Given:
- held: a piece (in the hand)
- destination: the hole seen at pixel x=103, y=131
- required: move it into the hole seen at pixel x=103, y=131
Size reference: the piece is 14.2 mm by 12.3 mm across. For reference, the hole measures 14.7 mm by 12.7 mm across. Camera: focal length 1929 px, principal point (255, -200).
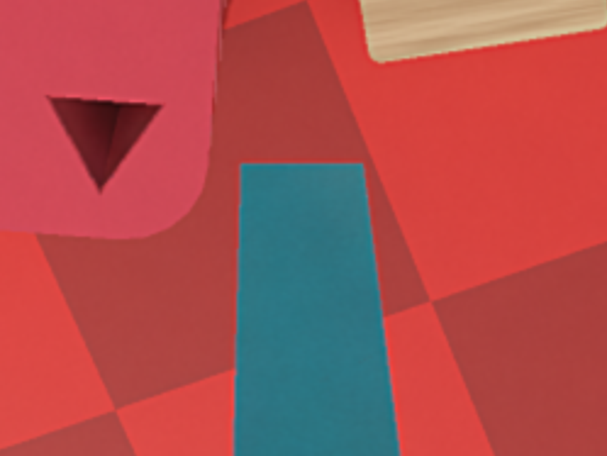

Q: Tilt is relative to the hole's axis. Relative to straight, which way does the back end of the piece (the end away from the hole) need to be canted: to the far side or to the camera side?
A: Far side

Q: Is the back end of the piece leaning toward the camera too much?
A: Yes

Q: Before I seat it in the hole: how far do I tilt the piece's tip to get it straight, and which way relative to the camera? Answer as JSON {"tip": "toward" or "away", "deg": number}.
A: {"tip": "toward", "deg": 2}

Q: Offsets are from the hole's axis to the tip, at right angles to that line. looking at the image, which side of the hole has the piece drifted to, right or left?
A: right

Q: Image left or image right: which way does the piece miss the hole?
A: Image right

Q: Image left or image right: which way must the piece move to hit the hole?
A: Image left

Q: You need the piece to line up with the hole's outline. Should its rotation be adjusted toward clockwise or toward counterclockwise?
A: It should be adjusted toward clockwise.

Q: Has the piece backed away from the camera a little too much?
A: No

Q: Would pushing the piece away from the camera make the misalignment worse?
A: No
